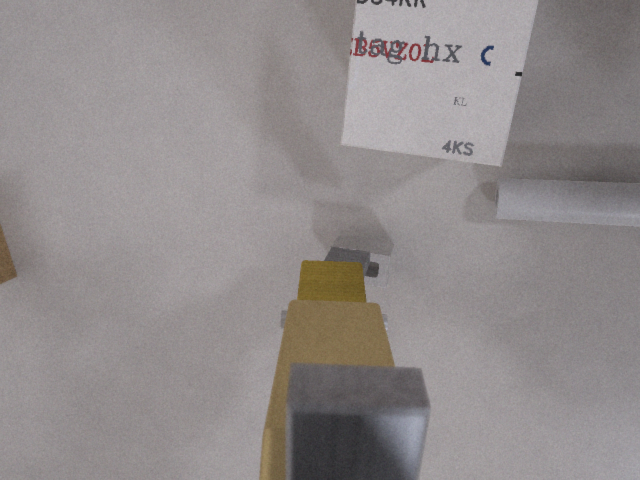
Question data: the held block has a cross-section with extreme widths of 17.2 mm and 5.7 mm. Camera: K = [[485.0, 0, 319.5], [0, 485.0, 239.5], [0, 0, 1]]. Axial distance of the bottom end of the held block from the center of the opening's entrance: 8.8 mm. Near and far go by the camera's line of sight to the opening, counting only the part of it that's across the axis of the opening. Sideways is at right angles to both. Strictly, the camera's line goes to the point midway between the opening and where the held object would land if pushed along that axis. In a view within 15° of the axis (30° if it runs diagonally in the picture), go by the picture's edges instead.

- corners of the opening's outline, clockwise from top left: (338, 256), (379, 262), (377, 278), (336, 271)
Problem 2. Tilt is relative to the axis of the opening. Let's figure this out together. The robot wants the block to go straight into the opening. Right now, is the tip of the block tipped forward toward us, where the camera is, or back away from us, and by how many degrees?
Forward toward us, 6 degrees.
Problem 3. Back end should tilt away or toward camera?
toward
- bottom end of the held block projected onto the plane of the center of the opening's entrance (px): (354, 248)
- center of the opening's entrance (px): (357, 267)
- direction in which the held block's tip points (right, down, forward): [0.26, -0.41, 0.87]
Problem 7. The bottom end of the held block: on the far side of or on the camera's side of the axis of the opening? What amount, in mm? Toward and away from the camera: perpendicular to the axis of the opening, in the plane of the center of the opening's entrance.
camera's side, 7.4 mm
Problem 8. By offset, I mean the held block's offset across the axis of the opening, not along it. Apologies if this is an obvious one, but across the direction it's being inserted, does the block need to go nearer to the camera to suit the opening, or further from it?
further
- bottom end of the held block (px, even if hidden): (350, 254)
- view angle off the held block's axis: 29°
